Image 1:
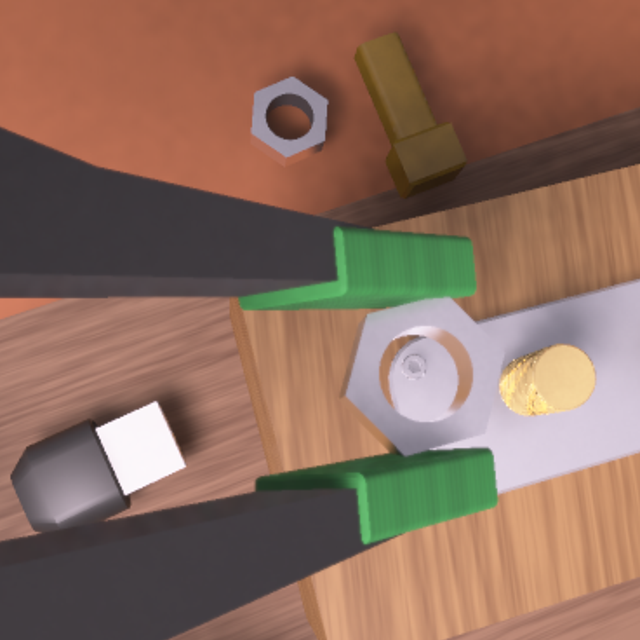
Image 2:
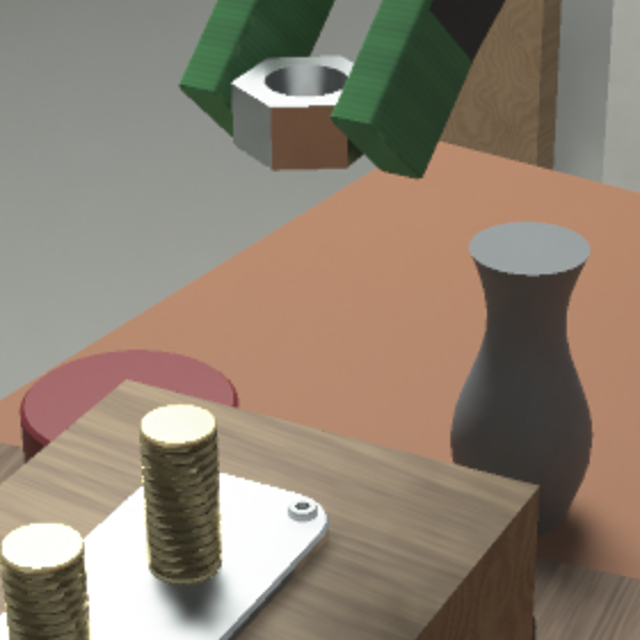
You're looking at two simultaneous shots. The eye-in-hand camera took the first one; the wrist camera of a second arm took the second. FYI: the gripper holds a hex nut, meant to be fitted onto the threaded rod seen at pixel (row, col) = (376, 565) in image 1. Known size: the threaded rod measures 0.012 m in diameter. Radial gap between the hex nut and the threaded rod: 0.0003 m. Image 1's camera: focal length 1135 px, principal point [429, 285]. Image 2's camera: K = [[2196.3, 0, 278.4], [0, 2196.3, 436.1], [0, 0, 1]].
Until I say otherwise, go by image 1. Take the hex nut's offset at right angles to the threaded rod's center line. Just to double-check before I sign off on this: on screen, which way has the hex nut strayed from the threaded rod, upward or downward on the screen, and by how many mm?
Downward, 3 mm

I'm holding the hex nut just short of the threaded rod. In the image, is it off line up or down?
down

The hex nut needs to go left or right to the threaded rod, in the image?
Right

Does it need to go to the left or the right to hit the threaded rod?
right

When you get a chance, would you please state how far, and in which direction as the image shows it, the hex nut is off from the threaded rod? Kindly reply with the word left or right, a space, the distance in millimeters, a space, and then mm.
left 32 mm
